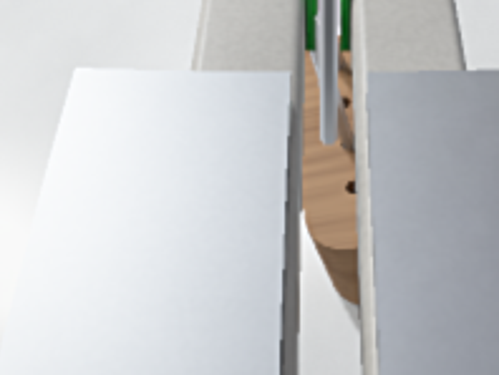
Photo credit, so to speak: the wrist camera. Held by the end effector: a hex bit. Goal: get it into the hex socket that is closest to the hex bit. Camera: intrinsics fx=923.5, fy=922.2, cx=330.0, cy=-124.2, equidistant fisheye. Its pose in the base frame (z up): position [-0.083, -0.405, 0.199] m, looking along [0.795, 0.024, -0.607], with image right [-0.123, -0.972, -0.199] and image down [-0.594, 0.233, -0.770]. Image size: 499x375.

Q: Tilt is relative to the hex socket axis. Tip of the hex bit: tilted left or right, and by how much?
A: Left by 13°

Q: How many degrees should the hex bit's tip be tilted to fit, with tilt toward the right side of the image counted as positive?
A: 13°

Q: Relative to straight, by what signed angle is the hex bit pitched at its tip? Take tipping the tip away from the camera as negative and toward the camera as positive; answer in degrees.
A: +3°

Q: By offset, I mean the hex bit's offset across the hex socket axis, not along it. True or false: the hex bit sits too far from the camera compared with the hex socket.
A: False

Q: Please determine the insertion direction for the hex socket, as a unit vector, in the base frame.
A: [0.00, 0.00, -1.00]

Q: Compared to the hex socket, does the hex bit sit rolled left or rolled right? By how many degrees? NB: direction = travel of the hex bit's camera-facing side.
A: Can't tell exactly from this view: somewhere between 42 degrees left and 5 degrees right. I'd look again from closer, or from another side.

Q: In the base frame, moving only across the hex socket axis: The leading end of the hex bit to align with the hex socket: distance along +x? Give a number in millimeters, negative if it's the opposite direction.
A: 6

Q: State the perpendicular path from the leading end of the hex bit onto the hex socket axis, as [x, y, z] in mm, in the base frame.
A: [5.9, -0.7, 0.0]

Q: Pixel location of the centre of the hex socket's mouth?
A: (353, 187)

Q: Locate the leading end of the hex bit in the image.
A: (328, 139)

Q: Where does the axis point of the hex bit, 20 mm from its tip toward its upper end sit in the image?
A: (328, 64)

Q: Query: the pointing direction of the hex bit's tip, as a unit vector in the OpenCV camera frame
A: [0.00, 0.85, 0.53]

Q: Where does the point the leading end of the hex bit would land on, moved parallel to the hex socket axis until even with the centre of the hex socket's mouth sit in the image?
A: (354, 210)
